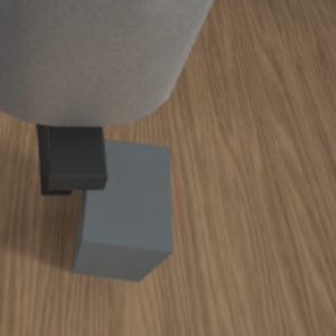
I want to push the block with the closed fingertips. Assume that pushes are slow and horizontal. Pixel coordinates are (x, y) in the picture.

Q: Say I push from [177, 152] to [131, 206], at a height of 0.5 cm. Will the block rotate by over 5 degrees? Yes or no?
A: No
